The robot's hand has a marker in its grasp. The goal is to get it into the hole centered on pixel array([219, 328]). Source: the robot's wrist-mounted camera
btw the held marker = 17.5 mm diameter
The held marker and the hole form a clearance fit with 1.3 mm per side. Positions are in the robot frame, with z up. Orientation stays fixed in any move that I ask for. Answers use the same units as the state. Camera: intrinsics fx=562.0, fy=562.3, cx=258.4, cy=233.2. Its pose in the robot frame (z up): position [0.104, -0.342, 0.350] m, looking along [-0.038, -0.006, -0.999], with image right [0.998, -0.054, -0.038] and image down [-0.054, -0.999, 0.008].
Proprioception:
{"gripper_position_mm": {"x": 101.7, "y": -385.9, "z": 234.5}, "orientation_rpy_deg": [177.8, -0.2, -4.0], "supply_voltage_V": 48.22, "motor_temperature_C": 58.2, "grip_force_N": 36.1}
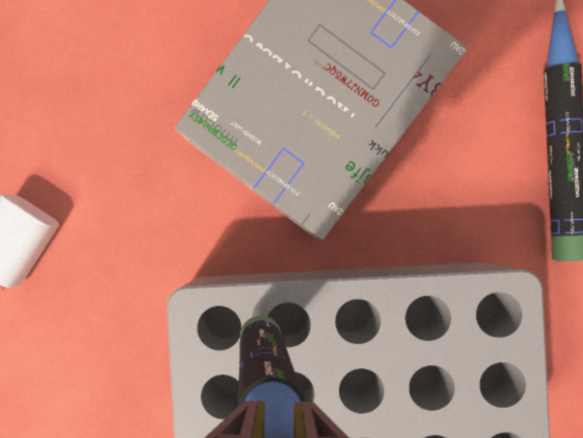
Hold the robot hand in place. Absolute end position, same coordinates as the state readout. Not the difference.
{"x": 101.7, "y": -385.9, "z": 234.5}
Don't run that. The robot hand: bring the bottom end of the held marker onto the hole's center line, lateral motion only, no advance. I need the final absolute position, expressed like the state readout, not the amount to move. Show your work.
Now at {"x": 101.7, "y": -385.9, "z": 234.5}
Move by {"x": -18.6, "y": 2.2, "z": 0.0}
x: 101.7 - 18.6 = 83.1
y: -385.9 + 2.2 = -383.7
z: 234.5 + 0.0 = 234.5
=> {"x": 83.1, "y": -383.7, "z": 234.5}
